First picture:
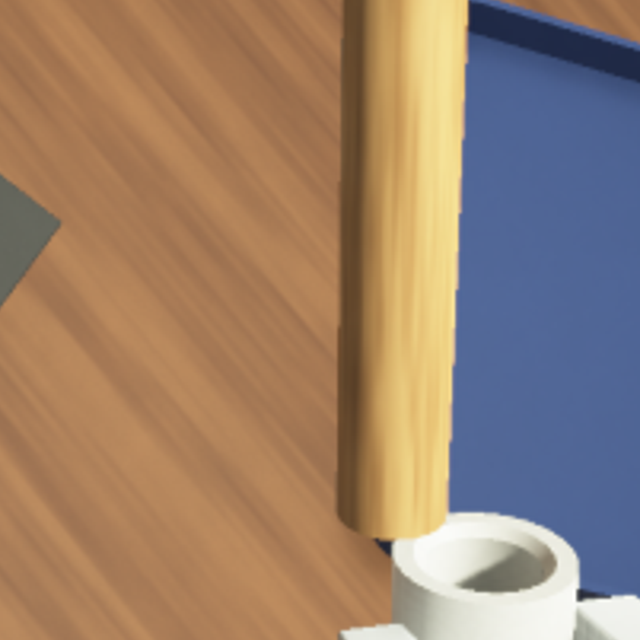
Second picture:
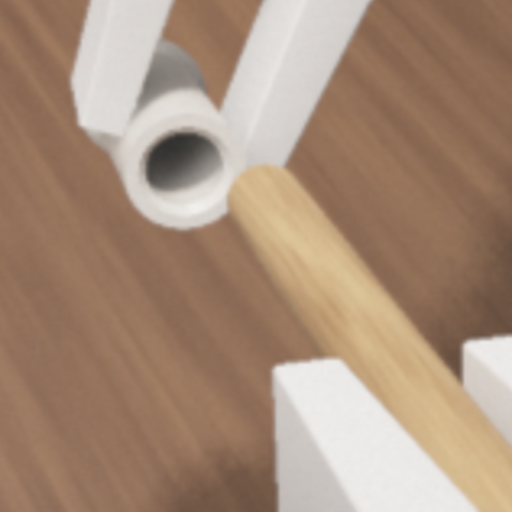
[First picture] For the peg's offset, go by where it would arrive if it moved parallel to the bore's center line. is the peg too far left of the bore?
yes

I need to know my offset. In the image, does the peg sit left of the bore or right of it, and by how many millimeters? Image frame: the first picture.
Left of it, 7 mm

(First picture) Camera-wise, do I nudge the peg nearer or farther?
farther

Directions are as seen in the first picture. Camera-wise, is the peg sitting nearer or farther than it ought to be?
nearer
